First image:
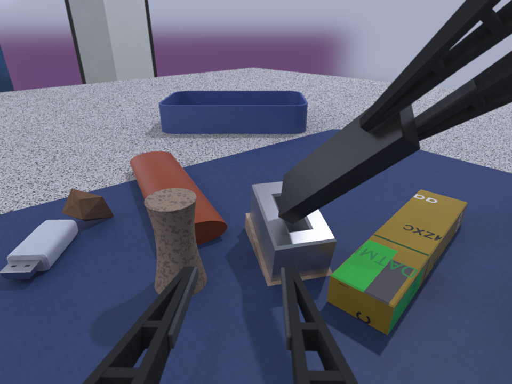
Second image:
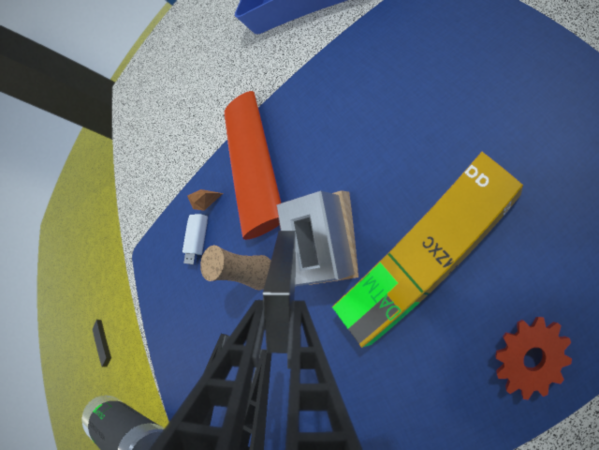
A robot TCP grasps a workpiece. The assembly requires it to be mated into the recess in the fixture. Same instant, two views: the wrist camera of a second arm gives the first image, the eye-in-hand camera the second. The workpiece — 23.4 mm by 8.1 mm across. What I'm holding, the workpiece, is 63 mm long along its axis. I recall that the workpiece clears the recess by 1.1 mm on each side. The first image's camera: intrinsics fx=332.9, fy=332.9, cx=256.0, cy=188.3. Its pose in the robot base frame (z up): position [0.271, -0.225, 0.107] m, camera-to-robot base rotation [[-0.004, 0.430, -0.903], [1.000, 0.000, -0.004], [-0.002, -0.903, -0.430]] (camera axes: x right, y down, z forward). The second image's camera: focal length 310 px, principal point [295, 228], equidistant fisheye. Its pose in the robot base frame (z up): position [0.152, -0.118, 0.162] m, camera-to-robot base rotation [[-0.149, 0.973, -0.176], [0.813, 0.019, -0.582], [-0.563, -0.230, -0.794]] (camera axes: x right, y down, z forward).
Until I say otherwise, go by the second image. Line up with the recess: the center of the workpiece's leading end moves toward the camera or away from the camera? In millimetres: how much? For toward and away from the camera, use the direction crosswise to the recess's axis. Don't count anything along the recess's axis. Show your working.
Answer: The second image: tip at [287, 252], recess at [304, 242]
The first image: tip at [287, 198], recess at [291, 210]
Let g be the gap along the axis, d the offset away from the second image's camera, and s the offset downward in the second image
s ≈ 4.1 mm
In the second image it looks 9.0 mm out along the axis: 0.51 g + 0.86 d - 0.02 s = 9.0
In the first image it looks 4.9 mm out along the axis: 0.75 g - 0.21 d - 0.63 s = 4.9
Solving: g = 11.1 mm, d = 4.0 mm
Answer: Toward, 4.0 mm

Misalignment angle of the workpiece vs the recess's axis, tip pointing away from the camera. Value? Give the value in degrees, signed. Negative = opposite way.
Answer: 29

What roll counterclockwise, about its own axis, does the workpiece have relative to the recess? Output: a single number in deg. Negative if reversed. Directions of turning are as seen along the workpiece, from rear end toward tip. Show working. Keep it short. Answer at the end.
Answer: Across its tip, its midline runs from [279, 252] to [295, 252]
Matched to the recess, that would run from [279, 254] to [295, 250]
So it's rolled about 17° clockwise
Answer: -17

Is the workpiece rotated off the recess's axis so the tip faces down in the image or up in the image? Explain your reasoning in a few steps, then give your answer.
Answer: Tip at [287, 252]
50 mm back along its center line: [280, 304]
If it were straight, that would be at [212, 260]
The difference has a component of 48.2 px down in the image
At about 2.76 px/mm, that's 48.2 / 2.76 = 17.5 mm
Its rear end leans asin(17.5 / 50) = 20° that way, so its tip points up in the image
Answer: Up
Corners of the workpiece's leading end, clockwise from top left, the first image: [283, 175], [296, 182], [292, 224], [277, 217]
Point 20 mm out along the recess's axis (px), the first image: [296, 177]
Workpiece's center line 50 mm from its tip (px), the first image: [375, 138]
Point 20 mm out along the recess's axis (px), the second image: [283, 244]
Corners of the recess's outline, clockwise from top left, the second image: [292, 221], [308, 216], [317, 265], [301, 268]
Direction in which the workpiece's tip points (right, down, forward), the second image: [0.03, -0.30, 0.96]
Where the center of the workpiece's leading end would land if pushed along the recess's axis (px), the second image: [299, 251]
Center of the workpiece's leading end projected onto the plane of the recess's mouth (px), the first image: [285, 216]
